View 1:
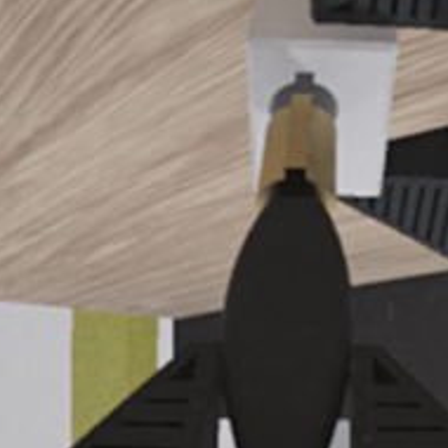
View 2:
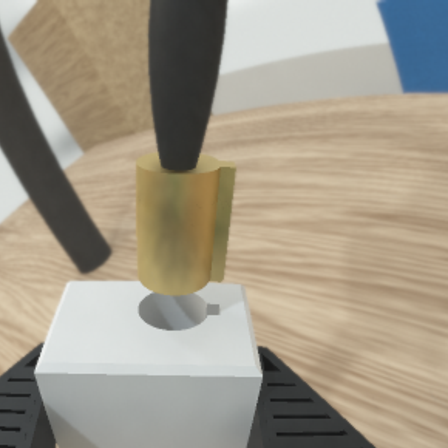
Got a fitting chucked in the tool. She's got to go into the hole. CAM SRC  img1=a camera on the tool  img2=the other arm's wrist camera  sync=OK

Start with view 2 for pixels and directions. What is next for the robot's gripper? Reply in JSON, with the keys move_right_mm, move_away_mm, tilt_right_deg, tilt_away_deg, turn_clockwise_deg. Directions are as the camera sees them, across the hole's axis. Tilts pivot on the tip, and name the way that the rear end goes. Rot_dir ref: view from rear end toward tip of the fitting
{"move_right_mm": 0.0, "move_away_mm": 0.0, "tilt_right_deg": 0, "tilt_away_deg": 0, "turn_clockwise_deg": 0}
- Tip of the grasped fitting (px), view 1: (301, 131)
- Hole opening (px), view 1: (303, 110)
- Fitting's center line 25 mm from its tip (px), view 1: (295, 207)
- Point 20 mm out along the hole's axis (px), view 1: (299, 163)
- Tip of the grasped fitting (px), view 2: (174, 276)
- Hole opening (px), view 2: (173, 308)
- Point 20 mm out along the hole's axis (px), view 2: (175, 227)
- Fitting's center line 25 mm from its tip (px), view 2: (178, 163)
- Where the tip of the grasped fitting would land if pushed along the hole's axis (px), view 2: (173, 308)
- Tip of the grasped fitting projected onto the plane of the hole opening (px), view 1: (303, 110)
